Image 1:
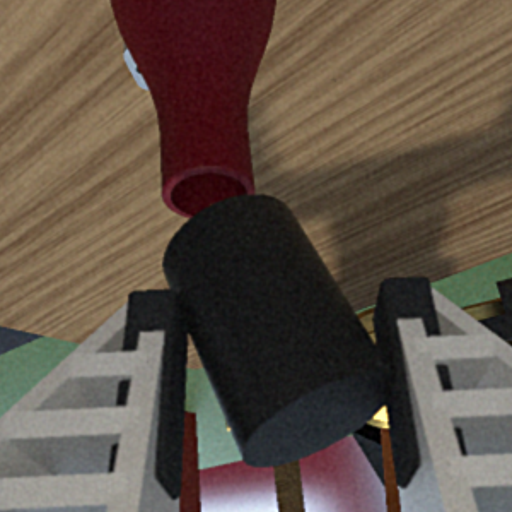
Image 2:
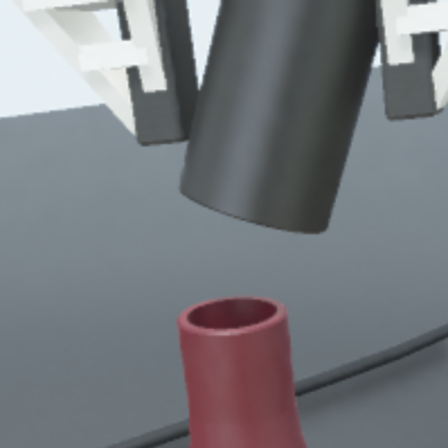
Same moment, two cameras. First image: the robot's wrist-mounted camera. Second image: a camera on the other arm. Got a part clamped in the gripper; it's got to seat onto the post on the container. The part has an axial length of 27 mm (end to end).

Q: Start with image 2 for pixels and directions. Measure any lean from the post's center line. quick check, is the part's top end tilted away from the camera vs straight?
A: yes
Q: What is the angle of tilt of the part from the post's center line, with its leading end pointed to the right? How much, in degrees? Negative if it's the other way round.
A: -20
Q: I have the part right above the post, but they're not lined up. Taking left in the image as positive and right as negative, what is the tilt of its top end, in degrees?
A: -20°
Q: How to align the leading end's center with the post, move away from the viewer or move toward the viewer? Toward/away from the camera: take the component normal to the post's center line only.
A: Toward
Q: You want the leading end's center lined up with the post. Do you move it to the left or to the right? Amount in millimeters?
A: Left, 4.0 mm
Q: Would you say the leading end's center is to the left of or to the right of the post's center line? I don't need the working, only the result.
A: Right
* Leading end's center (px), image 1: (230, 247)
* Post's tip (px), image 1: (209, 196)
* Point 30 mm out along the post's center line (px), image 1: (223, 390)
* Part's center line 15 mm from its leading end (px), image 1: (276, 335)
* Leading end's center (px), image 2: (252, 209)
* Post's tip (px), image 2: (232, 313)
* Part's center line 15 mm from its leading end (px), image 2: (283, 86)
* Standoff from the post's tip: 11.8 mm
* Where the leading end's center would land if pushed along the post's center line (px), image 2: (262, 300)
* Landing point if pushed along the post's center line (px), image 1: (224, 175)
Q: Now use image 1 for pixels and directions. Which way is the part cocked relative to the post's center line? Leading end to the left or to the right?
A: Left
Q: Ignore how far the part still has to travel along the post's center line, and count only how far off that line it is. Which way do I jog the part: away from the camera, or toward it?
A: away
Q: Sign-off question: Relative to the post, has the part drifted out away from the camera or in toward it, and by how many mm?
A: In toward the camera, 5.0 mm
